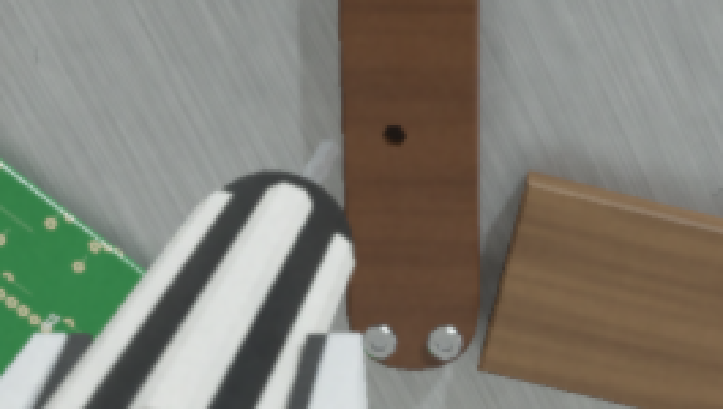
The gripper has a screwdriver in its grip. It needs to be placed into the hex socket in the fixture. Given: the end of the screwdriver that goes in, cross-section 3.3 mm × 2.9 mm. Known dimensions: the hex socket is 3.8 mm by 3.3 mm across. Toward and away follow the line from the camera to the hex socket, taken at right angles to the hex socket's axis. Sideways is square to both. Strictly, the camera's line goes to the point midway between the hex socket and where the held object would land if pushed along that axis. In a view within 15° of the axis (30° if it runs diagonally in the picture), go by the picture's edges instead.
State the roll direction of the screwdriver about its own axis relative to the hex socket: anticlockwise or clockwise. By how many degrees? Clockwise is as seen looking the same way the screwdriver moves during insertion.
Hard to tell from this view: probably between 9 deg clockwise and 22 deg anticlockwise. A closer look or another angle would help.
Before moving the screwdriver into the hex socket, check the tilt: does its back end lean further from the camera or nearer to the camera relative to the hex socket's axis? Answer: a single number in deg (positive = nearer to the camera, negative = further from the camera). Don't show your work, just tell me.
-2
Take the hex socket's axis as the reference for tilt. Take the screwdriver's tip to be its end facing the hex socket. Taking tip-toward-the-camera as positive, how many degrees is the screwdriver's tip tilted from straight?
2 degrees
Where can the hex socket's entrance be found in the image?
(393, 135)
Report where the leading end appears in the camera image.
(328, 149)
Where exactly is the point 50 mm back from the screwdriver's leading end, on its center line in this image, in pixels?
(259, 275)
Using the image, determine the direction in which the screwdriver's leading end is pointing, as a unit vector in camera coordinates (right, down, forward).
[0.01, -0.32, 0.95]
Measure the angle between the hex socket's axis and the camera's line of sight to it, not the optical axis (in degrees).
15 deg
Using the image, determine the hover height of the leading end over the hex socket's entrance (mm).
8 mm
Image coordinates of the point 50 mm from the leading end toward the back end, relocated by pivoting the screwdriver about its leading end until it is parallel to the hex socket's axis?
(262, 259)
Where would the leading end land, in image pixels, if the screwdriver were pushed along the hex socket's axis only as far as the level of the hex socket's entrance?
(337, 135)
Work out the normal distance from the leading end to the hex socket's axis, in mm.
9 mm
